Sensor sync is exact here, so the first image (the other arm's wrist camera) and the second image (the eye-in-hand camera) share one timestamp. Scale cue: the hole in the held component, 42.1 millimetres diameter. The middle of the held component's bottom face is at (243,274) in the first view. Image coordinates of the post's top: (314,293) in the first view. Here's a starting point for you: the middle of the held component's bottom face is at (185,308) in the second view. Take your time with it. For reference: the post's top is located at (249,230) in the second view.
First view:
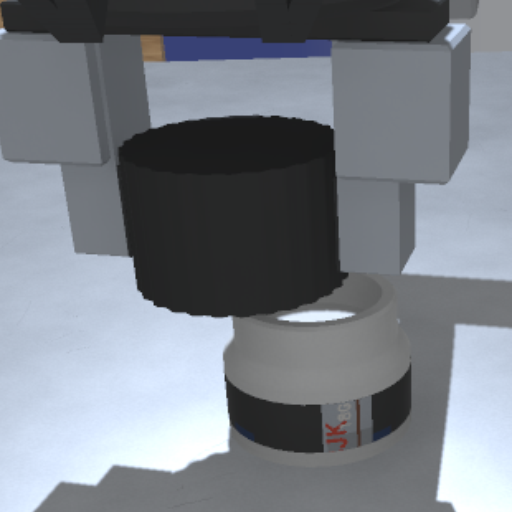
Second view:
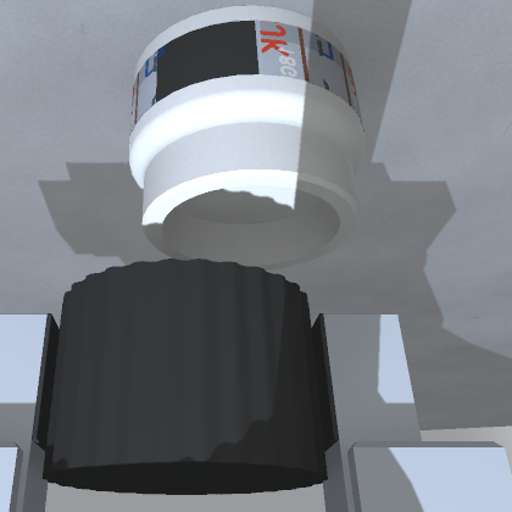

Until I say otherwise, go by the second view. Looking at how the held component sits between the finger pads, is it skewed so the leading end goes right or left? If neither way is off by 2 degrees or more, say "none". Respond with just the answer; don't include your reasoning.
none
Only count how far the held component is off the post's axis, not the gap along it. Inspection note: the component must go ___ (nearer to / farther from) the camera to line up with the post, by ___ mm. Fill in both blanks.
Nearer to, 13.9 mm
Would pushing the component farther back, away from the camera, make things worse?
Yes
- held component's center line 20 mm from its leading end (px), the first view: (236,189)
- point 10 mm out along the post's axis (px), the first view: (312,254)
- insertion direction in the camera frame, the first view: [0.02, 0.88, 0.47]
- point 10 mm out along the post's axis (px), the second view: (253,281)
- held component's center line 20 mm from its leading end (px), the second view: (185,416)
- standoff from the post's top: 9.9 mm
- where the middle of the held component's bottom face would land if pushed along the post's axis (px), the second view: (185,262)
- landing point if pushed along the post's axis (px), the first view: (247,313)
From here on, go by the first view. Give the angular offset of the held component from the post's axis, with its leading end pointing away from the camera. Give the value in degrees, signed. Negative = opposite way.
0
